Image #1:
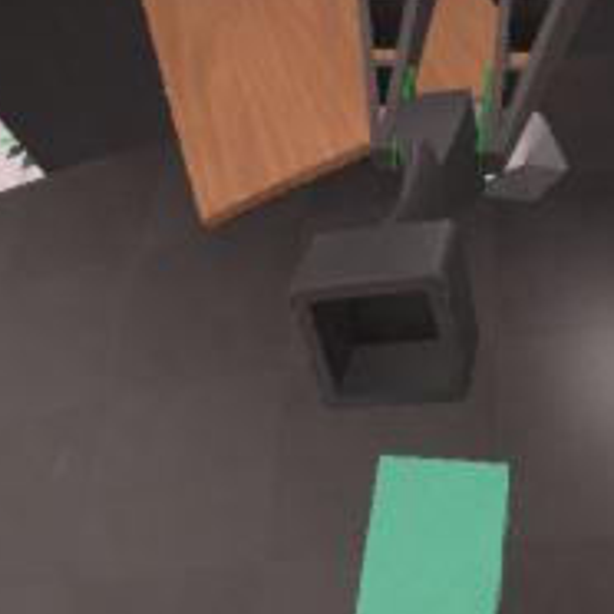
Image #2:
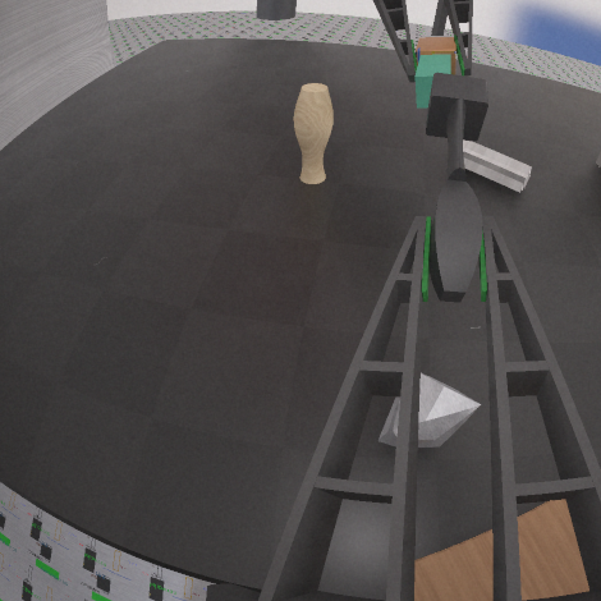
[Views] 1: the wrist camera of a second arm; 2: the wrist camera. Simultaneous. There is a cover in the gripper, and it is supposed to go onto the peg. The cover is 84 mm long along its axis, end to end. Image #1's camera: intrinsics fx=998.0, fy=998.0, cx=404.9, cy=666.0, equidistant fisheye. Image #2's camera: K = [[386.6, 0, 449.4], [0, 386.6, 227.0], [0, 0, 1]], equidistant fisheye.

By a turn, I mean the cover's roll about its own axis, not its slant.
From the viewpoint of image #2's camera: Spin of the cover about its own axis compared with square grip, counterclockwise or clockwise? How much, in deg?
10° clockwise
